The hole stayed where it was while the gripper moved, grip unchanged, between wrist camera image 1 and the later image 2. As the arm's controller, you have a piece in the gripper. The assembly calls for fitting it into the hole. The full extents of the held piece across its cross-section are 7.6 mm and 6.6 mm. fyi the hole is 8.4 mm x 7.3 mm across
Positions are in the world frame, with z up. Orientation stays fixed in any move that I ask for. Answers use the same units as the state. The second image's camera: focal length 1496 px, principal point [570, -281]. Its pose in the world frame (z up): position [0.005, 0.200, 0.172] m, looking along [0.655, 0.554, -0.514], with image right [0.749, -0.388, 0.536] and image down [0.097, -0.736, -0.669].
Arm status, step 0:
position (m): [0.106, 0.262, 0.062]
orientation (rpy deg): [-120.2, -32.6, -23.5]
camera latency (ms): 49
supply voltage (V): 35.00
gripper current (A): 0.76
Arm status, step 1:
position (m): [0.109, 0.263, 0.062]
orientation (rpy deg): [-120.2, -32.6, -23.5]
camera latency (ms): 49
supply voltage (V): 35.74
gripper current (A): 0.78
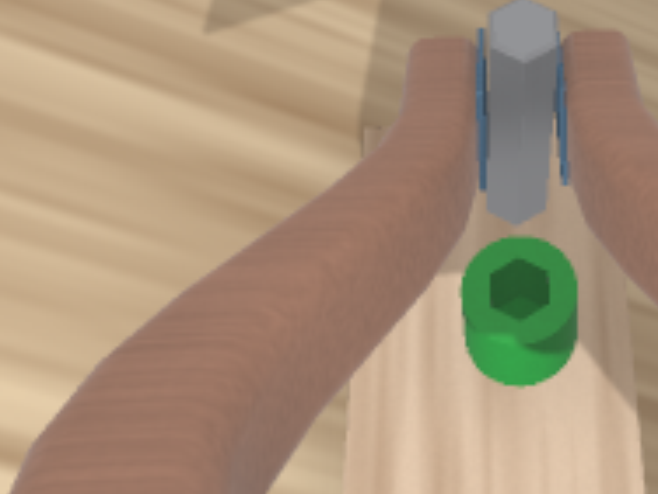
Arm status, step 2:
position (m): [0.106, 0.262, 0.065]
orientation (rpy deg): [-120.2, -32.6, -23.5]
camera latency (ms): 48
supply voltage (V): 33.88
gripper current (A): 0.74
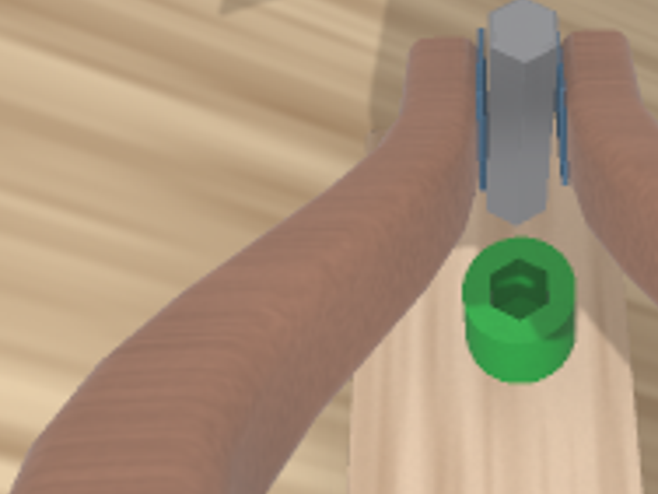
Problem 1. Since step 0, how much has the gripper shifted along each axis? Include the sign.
[0.000, 0.000, 0.003]
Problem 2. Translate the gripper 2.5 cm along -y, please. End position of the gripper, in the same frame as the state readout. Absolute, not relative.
[0.106, 0.237, 0.065]
